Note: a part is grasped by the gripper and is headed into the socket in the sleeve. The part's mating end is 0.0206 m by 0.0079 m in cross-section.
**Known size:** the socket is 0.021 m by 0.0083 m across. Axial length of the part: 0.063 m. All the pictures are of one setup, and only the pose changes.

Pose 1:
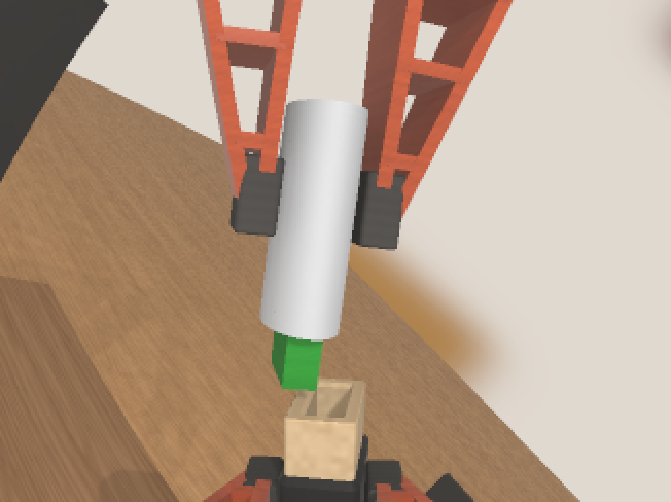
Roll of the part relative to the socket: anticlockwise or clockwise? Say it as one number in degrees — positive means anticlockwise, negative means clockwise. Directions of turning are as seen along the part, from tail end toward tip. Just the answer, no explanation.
+19
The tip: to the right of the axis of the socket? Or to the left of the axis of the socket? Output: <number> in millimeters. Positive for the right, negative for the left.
-8.7
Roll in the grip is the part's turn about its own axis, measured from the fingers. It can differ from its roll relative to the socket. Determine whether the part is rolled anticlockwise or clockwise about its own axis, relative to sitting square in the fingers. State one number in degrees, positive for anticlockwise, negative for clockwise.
0
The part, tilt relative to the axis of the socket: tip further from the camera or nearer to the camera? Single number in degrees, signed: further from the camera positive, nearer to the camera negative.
-2
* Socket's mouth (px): [328, 398]

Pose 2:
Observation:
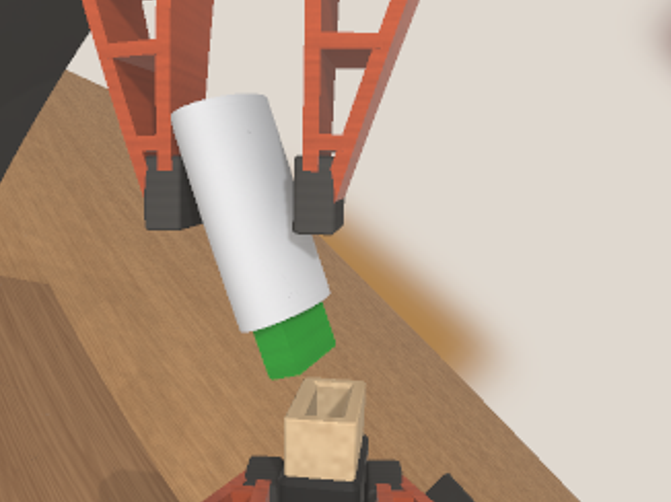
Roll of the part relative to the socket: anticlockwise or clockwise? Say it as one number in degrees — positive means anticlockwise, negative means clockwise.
-18
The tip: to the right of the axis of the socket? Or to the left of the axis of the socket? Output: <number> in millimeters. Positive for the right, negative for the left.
-5.7
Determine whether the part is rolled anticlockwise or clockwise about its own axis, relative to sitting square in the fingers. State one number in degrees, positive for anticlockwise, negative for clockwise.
-18
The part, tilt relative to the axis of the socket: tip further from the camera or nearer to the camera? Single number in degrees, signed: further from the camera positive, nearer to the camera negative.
-4
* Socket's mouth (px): [328, 398]

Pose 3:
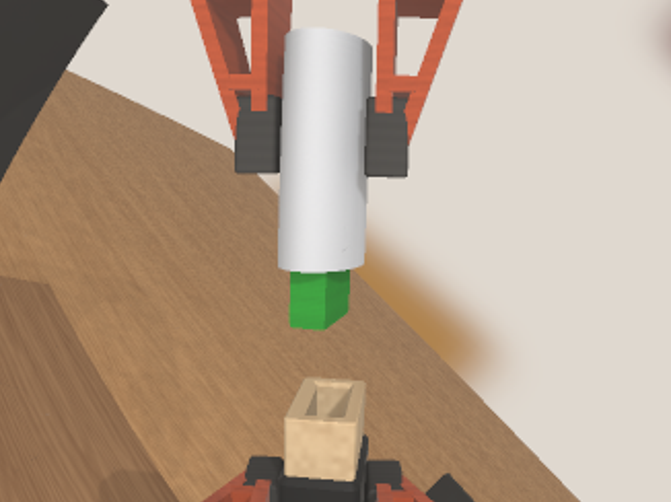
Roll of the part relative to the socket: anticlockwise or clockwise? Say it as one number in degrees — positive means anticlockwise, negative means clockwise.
-9
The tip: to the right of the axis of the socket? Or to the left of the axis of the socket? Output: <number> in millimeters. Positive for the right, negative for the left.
-2.2
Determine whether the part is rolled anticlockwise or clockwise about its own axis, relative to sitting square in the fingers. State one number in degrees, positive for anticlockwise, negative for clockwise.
-9
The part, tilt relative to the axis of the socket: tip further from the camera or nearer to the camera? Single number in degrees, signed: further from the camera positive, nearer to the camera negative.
-1
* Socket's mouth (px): [328, 398]
